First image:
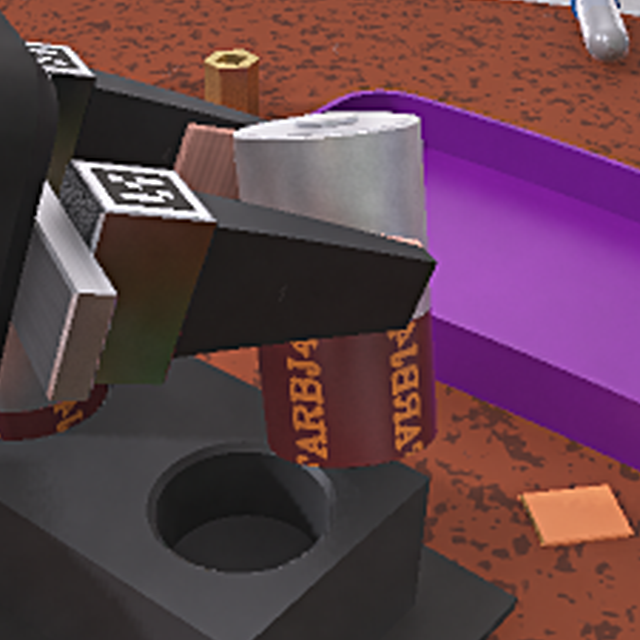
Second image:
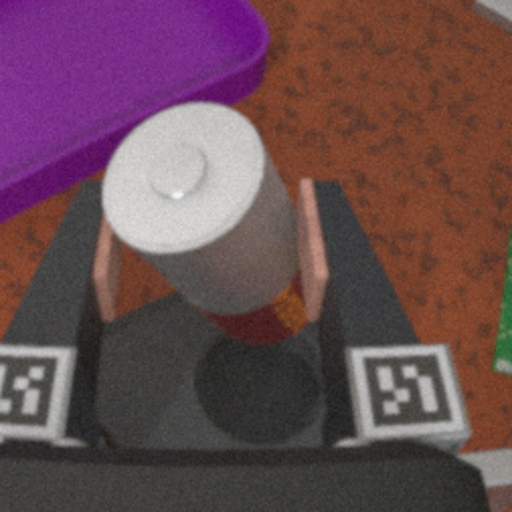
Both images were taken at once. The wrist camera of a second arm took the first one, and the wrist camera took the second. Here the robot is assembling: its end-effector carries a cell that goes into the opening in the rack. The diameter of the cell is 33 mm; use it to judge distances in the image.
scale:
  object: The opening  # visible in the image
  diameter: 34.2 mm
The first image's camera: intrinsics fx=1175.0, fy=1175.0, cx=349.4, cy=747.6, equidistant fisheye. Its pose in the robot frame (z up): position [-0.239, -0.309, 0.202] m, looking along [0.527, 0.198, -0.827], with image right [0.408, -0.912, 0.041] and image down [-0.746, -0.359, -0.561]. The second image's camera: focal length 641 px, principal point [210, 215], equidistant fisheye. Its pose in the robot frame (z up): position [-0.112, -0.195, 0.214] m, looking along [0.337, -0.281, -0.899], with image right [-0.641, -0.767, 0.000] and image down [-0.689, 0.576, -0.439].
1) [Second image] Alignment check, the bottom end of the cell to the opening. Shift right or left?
Right

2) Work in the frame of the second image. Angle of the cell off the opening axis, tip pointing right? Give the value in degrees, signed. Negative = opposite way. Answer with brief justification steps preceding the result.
Tip at [264, 286]
50 mm back along its center line: [199, 199]
If it were straight, that would be at [284, 201]
The difference has a component of 82.6 px left
At about 4.99 px/mm, that's 82.6 / 4.99 = 16.6 mm
Its upper end leans asin(16.6 / 50) = 19° that way, so its tip points right
Final answer: 19

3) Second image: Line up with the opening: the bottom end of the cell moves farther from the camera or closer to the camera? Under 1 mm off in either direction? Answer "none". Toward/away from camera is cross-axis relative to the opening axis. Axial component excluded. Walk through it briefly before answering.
The second image: tip at [264, 286], opening at [262, 378]
The first image: tip at [352, 435], opening at [241, 503]
Let g be the gap along the axis, d the offset away from the second image's camera, and s the offset to the right in the second image
s ≈ -6.4 mm
In the second image it looks 23.3 mm out along the axis: 0.21 g + 0.97 d + 0.08 s = 23.3
In the first image it looks 12.6 mm out along the axis: 0.72 g + 0.05 d - 0.69 s = 12.6
Solving: g = 9.8 mm, d = 22.4 mm
Final answer: Closer
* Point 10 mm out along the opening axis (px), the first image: [240, 465]
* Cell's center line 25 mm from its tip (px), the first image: [342, 312]
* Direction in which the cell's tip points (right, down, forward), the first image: [0.08, 0.79, 0.60]
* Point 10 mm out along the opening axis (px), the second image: [265, 370]
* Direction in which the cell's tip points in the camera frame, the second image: [0.34, 0.45, 0.83]
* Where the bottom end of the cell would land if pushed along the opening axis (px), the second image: [262, 298]
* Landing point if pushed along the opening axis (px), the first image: [350, 472]

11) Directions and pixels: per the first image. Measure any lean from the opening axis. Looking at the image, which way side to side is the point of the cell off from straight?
Right

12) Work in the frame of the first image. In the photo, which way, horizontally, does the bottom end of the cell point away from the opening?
Right

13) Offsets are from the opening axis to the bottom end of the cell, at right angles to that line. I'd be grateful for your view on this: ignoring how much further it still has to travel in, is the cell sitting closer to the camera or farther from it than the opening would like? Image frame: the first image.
farther

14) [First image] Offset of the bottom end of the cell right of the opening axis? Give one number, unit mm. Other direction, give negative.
21.3
